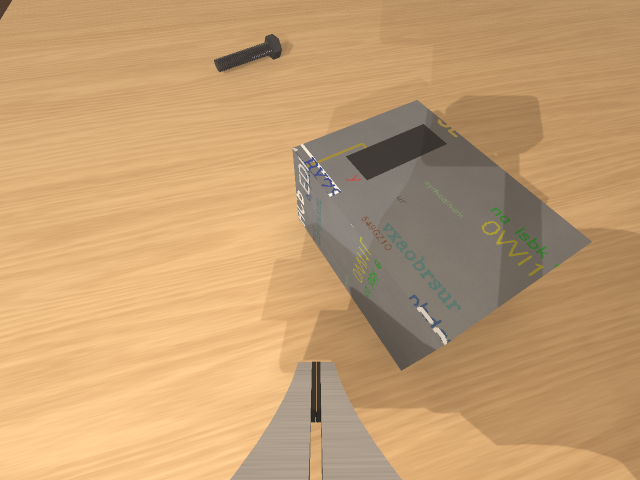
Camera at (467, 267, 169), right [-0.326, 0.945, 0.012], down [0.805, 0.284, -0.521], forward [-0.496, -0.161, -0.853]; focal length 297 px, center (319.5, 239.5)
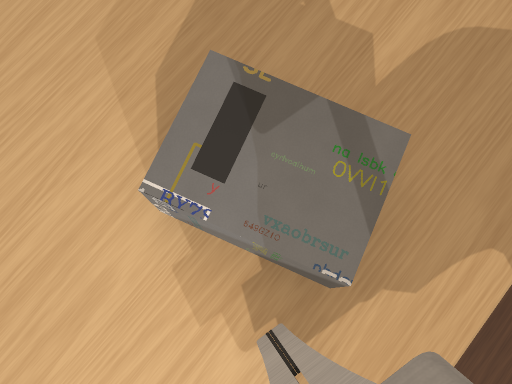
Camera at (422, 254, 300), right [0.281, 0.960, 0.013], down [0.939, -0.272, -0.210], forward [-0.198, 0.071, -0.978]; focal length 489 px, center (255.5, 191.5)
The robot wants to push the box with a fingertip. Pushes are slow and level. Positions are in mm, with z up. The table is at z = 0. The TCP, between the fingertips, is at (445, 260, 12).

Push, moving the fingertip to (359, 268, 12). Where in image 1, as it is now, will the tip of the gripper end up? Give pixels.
(373, 232)

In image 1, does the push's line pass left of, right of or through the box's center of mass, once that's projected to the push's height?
Left of it

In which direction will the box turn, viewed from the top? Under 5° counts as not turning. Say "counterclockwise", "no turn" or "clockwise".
clockwise

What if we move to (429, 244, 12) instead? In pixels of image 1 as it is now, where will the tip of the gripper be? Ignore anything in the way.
(298, 324)
